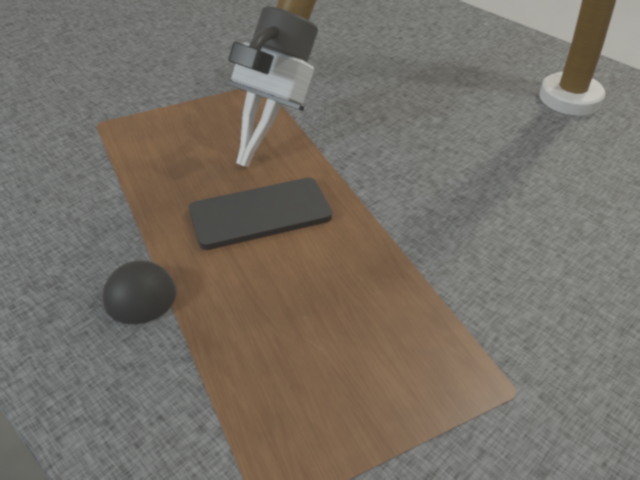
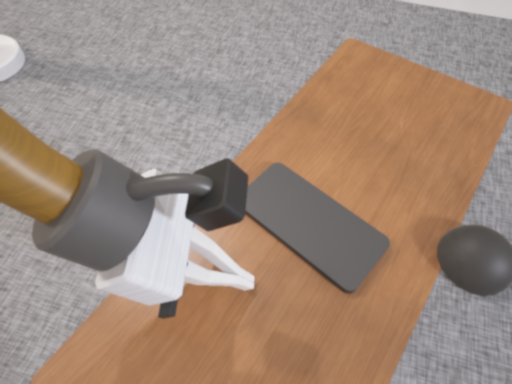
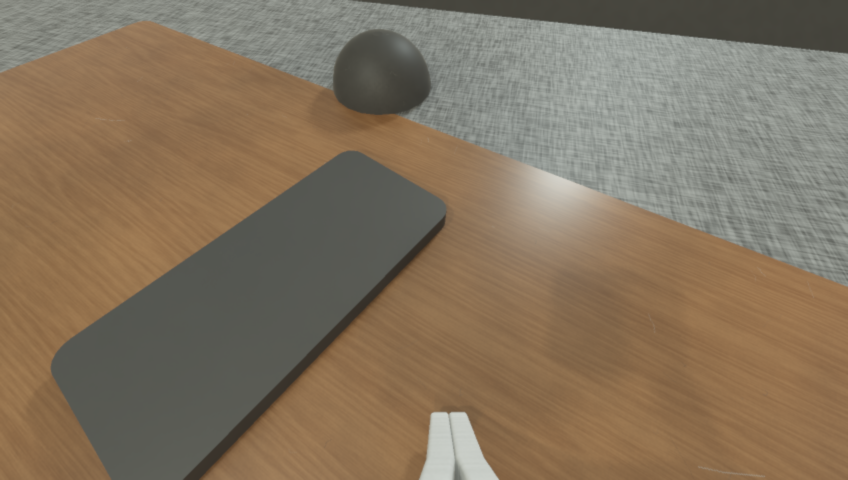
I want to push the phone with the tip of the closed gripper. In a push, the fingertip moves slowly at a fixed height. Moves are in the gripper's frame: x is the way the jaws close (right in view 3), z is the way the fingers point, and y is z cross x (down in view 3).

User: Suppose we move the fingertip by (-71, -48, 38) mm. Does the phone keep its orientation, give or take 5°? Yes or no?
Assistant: Yes
